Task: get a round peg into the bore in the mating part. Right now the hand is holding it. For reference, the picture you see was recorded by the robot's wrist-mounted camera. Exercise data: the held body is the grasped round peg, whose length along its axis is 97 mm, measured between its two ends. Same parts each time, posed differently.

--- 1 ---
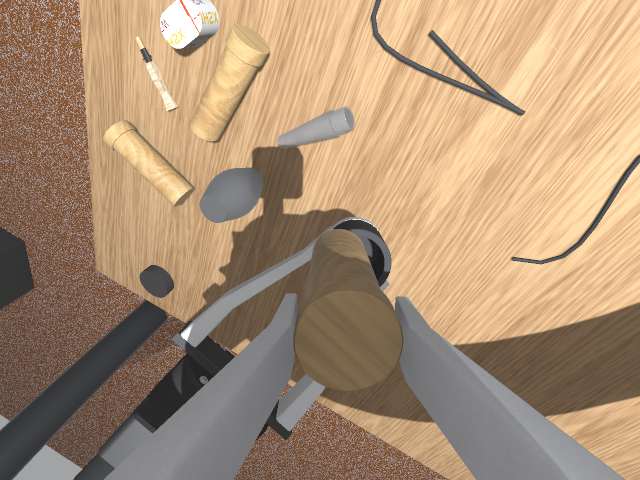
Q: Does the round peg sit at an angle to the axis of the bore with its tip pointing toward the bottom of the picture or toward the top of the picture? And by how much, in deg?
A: 2° up
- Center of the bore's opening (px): (356, 263)
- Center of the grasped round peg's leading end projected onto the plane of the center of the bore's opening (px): (338, 251)

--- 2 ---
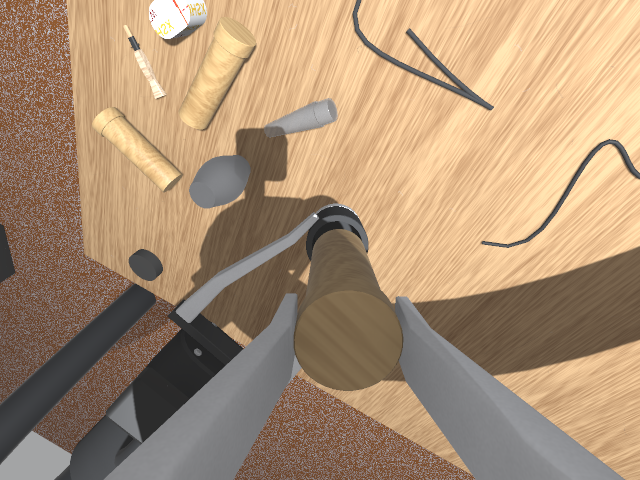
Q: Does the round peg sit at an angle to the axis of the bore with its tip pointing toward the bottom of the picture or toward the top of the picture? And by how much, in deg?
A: 0°
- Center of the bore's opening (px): (337, 245)
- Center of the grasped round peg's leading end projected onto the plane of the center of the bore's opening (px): (337, 241)

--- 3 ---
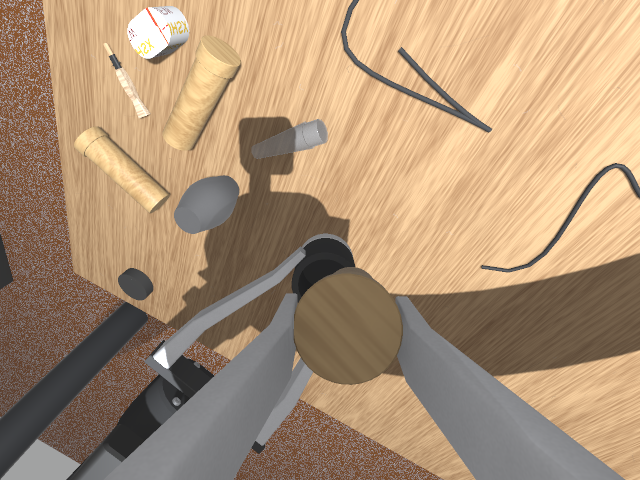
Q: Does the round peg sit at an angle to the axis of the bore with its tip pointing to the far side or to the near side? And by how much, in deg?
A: 15° to the far side
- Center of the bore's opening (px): (325, 285)
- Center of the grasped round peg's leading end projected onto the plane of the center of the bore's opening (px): (349, 284)

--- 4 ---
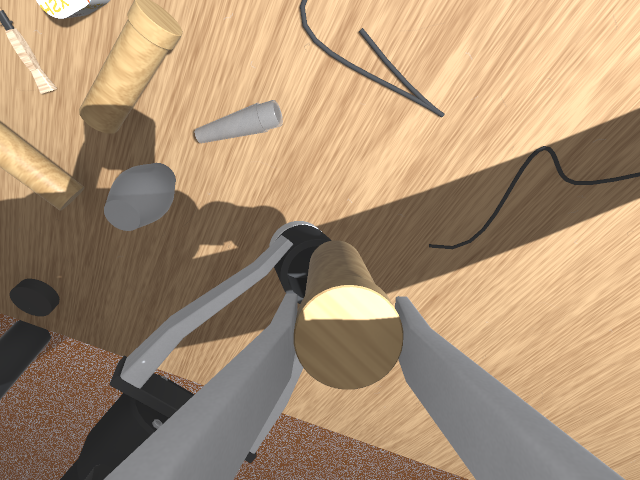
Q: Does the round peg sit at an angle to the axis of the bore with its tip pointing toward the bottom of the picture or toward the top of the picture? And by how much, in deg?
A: 6° down
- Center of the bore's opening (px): (315, 273)
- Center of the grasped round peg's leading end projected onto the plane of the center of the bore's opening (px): (333, 264)

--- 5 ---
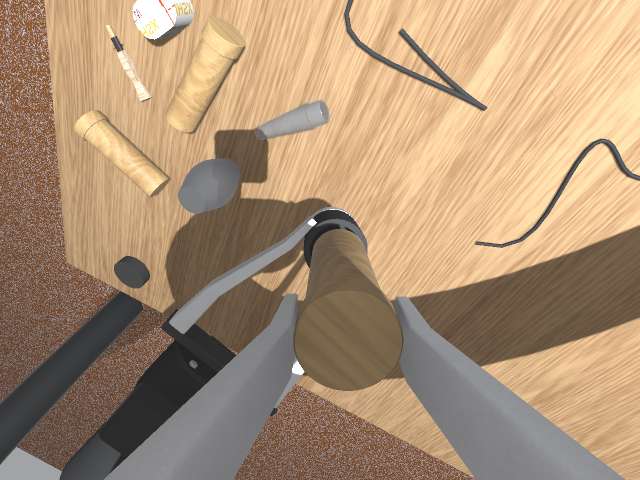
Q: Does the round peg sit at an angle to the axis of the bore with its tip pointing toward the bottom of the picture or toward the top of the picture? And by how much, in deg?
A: 0°
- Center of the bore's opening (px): (335, 250)
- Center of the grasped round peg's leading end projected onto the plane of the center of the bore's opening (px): (335, 244)

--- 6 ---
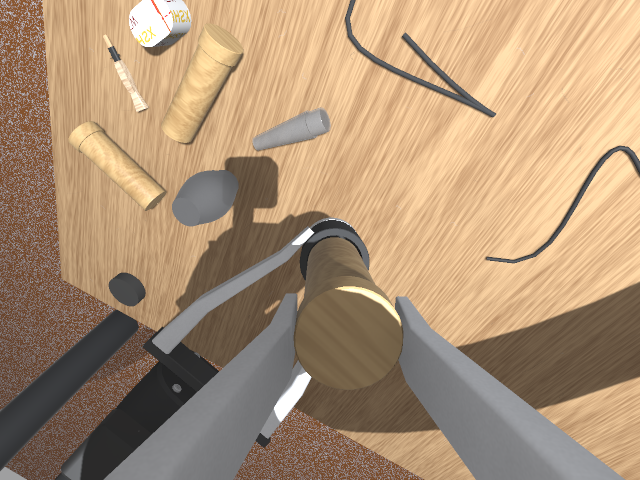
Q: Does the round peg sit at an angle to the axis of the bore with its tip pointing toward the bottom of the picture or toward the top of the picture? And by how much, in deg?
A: 0°
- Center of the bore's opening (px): (334, 262)
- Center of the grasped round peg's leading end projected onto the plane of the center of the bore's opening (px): (333, 261)

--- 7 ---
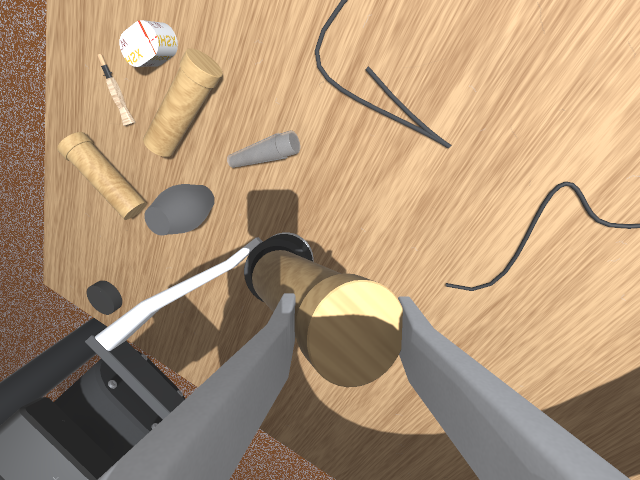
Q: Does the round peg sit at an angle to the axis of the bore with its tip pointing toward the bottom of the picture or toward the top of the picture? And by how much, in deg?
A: 0°
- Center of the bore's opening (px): (277, 272)
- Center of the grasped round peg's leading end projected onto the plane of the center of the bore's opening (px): (282, 270)

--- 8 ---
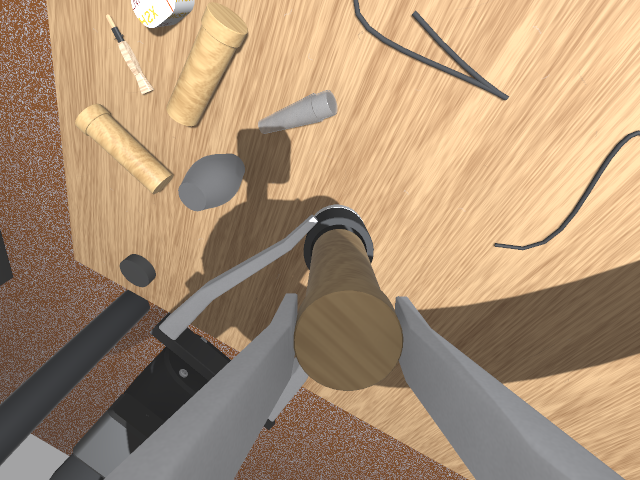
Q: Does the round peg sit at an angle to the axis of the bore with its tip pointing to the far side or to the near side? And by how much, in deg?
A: 0°
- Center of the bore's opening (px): (338, 252)
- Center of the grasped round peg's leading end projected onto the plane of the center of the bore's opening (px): (338, 252)
